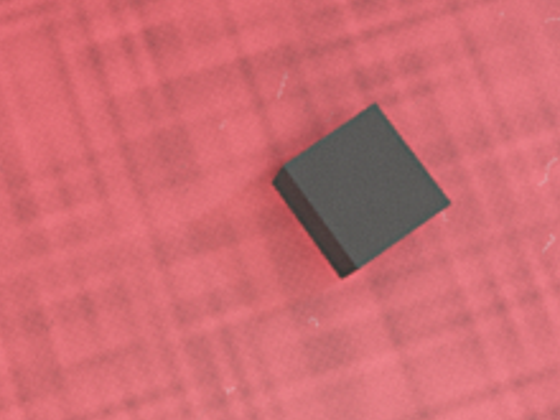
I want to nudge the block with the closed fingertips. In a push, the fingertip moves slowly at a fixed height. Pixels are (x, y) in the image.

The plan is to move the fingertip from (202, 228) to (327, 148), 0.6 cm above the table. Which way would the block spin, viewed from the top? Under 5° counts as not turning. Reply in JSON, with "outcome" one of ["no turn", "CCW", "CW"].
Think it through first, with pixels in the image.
In the image, it goes mostly right.
The center of mass is at (357, 192). Projected to the push's height, it's at (354, 195).
The push's line passes above the center of mass.
Pushing right, above the center of mass, turns it clockwise.
Answer: {"outcome": "CW"}
